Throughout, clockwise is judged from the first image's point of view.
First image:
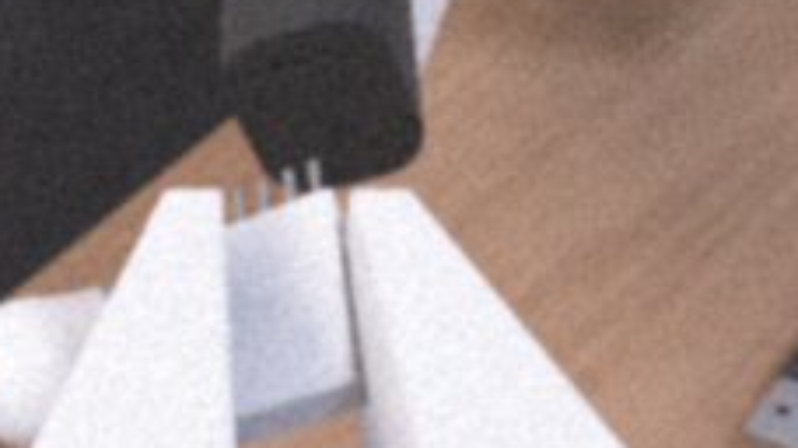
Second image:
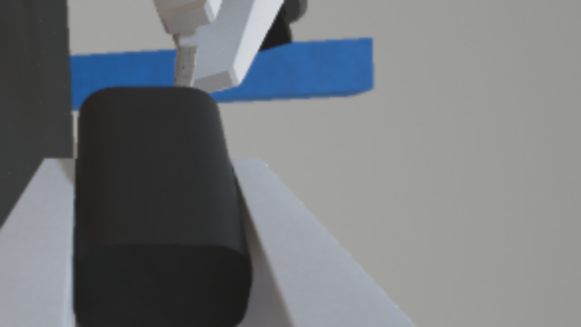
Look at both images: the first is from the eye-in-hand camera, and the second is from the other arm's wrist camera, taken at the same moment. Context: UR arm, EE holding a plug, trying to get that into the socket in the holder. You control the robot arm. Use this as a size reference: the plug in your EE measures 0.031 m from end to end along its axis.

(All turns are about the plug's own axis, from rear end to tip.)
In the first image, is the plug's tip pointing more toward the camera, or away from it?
away
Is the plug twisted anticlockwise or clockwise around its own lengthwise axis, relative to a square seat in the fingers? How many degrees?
anticlockwise, 25.4°
